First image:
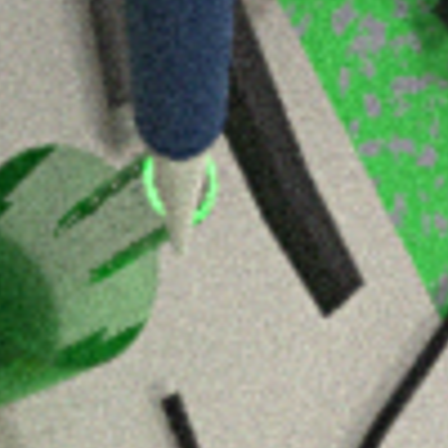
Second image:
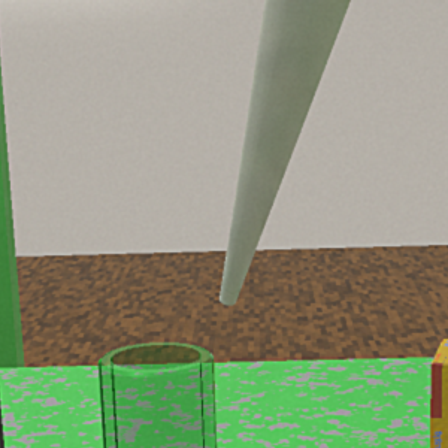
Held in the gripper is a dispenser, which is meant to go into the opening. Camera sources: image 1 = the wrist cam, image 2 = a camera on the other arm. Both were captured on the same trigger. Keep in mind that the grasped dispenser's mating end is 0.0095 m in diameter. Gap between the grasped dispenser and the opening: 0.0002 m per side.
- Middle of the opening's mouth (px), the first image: [181, 180]
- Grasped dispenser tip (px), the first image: [179, 250]
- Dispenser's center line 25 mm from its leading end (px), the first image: [179, 180]
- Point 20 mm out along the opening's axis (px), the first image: [236, 141]
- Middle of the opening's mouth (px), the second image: [155, 356]
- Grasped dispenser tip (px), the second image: [227, 300]
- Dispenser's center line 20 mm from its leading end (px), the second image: [268, 145]
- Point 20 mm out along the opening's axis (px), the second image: [146, 175]
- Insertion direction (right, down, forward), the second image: [0.03, 0.96, 0.28]
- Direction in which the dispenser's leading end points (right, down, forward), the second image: [-0.22, 0.80, 0.57]
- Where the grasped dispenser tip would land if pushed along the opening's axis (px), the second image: [228, 337]
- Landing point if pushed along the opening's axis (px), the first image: [168, 256]
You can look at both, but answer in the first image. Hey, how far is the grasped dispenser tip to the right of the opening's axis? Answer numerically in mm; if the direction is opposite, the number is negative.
-2.2
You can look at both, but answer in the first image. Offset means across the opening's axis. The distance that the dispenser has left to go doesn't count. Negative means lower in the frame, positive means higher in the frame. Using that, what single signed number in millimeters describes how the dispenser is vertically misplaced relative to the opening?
-10.7 mm
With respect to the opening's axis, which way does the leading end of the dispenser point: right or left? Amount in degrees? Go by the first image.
23° right
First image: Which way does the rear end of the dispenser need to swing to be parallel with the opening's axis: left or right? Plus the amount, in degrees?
23° right
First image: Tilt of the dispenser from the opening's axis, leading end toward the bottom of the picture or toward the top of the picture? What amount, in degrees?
7° down
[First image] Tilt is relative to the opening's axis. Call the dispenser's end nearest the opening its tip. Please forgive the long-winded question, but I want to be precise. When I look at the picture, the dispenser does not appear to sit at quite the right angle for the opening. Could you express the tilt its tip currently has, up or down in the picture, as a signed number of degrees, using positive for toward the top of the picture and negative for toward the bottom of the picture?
-7°
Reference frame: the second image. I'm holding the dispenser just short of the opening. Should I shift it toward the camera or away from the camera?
I should shift it toward the camera.
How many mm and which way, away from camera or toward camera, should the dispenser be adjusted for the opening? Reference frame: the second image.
7.2 mm toward the camera.
